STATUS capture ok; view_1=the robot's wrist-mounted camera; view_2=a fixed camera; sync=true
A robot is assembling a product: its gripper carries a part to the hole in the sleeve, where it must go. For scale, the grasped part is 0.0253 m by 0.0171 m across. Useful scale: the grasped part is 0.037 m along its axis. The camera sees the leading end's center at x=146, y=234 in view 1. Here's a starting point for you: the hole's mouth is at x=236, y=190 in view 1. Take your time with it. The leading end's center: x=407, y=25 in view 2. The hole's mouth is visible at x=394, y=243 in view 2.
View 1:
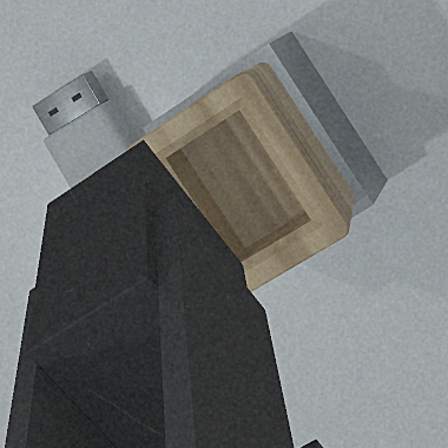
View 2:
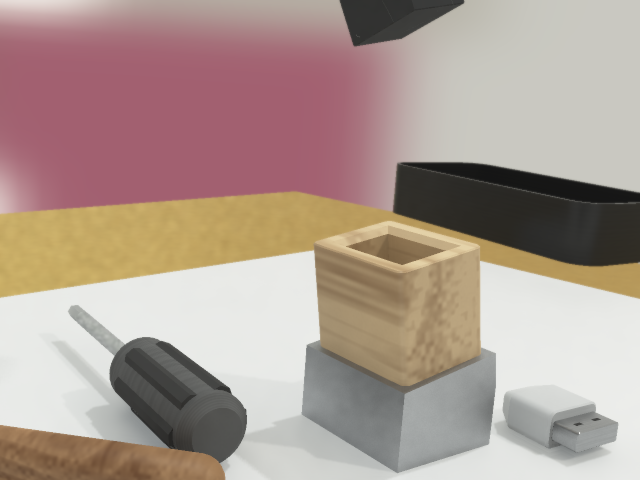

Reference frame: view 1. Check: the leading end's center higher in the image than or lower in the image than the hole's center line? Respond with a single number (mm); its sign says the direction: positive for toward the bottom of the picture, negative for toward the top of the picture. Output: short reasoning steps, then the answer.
Leading end at x=146, y=234, hole at x=236, y=190
Gap along the axis ≈ 59.3 mm
Pushed straight in, it lands at x=211, y=170
Its miss has a component of 19.4 px toward the top of the picture
Scale that way ≈ 4.91 px/mm
Offset = 19.4 / 4.91 = 4.0 mm
Final answer: -4.0

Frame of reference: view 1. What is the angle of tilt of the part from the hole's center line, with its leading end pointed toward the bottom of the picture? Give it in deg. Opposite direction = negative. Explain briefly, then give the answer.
Leading end at x=146, y=234
30 mm back along its center line: x=150, y=353
If it were straight, that would be at x=91, y=288
The difference has a component of 65.6 px toward the bottom of the picture
At about 7.92 px/mm, that's 65.6 / 7.92 = 8.3 mm
Its back end leans asin(8.3 / 30) = 16° that way, so its leading end points toward the top of the picture
Final answer: -16

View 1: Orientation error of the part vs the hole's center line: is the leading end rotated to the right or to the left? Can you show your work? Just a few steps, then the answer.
Leading end at x=146, y=234
30 mm back along its center line: x=150, y=353
If it were straight, that would be at x=91, y=288
The difference has a component of 54.6 px to the right
At about 8.04 px/mm, that's 54.6 / 8.04 = 6.8 mm
Its back end leans asin(6.8 / 30) = 13° that way, so its leading end points to the left
Final answer: left
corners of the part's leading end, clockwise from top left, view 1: x=47, y=203, x=143, y=138, x=242, y=264, x=150, y=321
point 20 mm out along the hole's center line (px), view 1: x=221, y=210
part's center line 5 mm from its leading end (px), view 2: x=402, y=6
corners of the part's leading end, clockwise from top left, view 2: x=353, y=47, x=414, y=10, x=464, y=3, x=401, y=38
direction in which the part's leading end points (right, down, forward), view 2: [0.30, 0.95, 0.02]
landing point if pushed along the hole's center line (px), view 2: x=414, y=246
